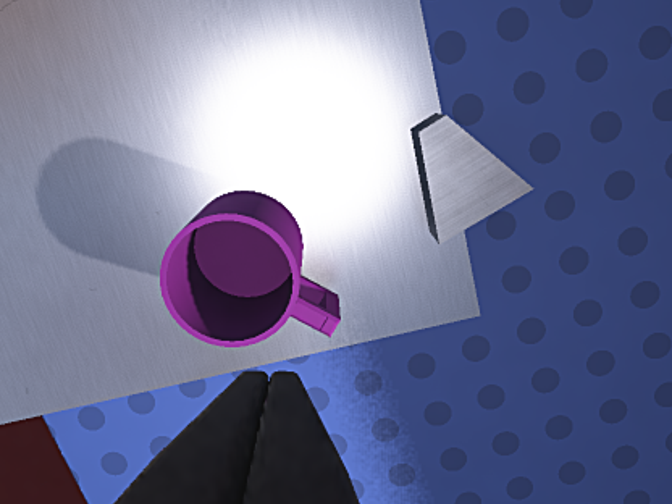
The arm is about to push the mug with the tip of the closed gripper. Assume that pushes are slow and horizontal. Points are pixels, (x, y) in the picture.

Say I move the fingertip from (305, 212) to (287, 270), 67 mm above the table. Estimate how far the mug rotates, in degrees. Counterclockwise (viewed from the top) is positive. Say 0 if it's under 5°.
-22
